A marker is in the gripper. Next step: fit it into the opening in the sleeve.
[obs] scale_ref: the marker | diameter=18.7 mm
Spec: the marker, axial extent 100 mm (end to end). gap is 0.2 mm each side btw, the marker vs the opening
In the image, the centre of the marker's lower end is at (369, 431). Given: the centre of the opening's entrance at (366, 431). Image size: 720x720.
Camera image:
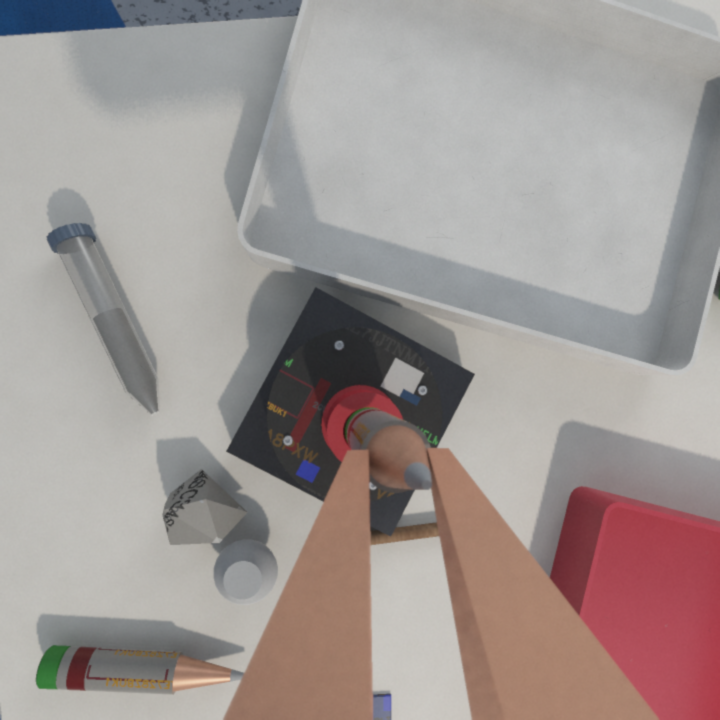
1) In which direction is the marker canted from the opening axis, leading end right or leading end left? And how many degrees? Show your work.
Leading end at (369, 431)
50 mm back along its center line: (388, 448)
If it were straight, that would be at (386, 452)
The difference has a component of 1.4 px right
At about 3.45 px/mm, that's 1.4 / 3.45 = 0.4 mm
Its rear end leans asin(0.4 / 50) = 0° that way
Answer: 0 degrees
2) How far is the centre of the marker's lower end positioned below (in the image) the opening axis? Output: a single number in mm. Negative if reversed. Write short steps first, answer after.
Leading end at (369, 431), opening at (366, 431)
Gap along the axis ≈ 12.9 mm
Pushed straight in, it lands at (366, 427)
Its miss has a component of 3.6 px up in the image
Scale that way ≈ 2.43 px/mm
Offset = 3.6 / 2.43 = 1.5 mm
Answer: -1.5
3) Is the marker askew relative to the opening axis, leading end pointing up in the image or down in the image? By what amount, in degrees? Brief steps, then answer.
Leading end at (369, 431)
50 mm back along its center line: (388, 448)
If it were straight, that would be at (386, 452)
The difference has a component of 3.4 px up in the image
At about 3.49 px/mm, that's 3.4 / 3.49 = 1.0 mm
Its rear end leans asin(1.0 / 50) = 1° that way, so its leading end points down in the image
Answer: down, 1 degree
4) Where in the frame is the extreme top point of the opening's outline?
(366, 407)
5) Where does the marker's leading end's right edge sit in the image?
(390, 431)
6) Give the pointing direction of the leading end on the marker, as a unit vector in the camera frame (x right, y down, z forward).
[-0.09, 0.04, 1.00]
